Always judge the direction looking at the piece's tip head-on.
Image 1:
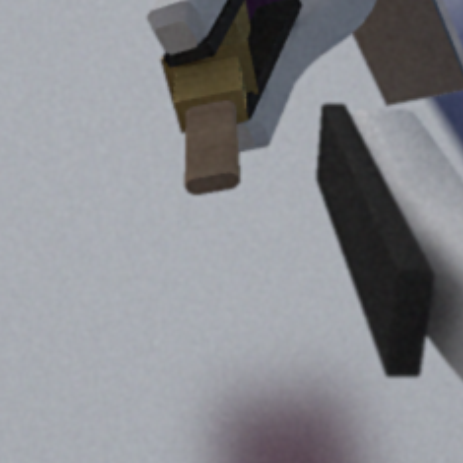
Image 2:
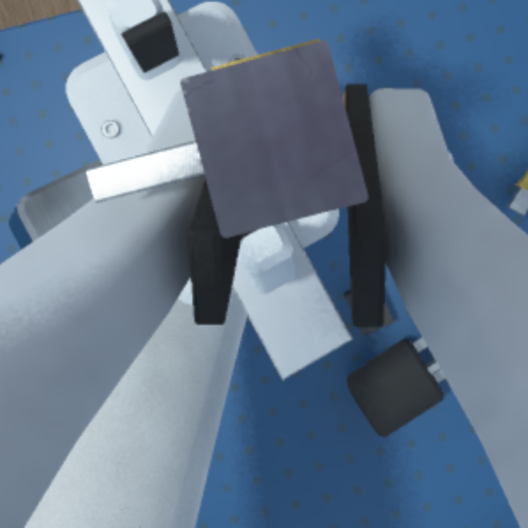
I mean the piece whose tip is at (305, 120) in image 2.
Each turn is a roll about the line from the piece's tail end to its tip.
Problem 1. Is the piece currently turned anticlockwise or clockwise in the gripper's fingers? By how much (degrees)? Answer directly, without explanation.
clockwise, 15°

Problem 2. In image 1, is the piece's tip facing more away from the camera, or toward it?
toward

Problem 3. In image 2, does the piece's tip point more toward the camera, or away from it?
away

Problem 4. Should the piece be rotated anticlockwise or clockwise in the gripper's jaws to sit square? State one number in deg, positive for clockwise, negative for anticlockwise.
-15
